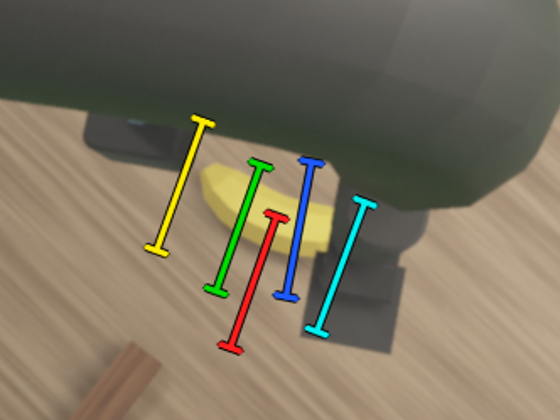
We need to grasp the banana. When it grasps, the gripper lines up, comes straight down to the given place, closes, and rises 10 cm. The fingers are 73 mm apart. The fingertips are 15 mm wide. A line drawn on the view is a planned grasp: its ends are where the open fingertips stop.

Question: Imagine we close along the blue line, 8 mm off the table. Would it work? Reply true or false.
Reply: true
